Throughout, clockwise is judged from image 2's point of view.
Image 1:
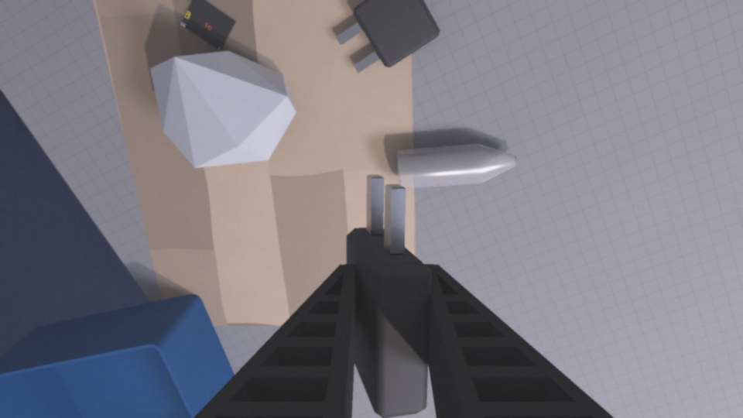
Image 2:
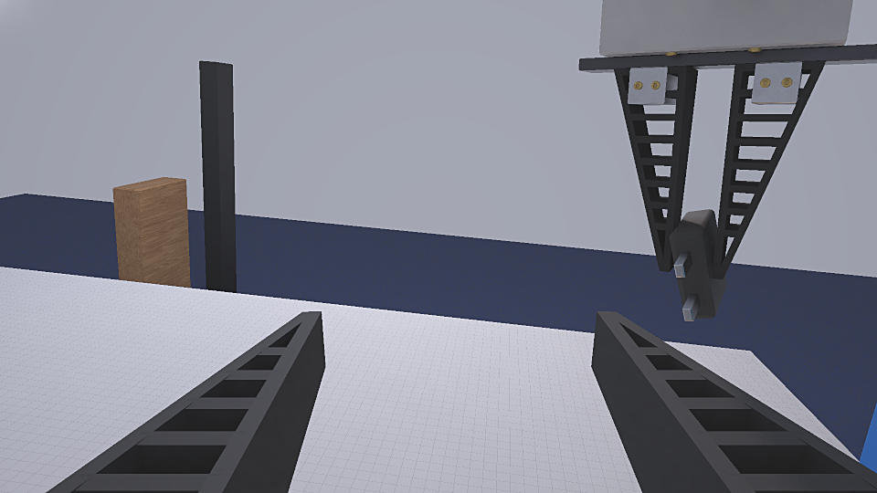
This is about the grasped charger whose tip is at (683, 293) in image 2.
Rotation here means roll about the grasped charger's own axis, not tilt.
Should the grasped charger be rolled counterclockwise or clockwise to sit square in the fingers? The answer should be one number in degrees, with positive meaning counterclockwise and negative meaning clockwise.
-13.5
